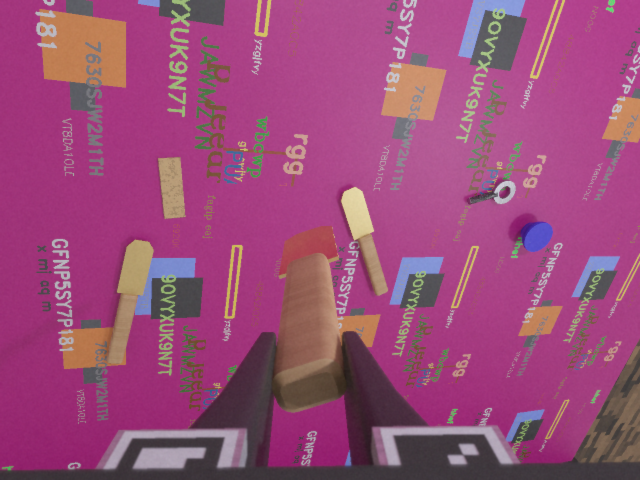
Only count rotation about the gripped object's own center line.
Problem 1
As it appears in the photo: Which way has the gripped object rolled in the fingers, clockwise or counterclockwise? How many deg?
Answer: counterclockwise, 19°
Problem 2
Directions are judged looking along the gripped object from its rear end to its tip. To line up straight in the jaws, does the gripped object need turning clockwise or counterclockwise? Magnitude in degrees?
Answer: clockwise, 19°
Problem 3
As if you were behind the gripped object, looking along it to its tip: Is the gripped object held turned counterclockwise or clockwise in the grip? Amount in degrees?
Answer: counterclockwise, 19°
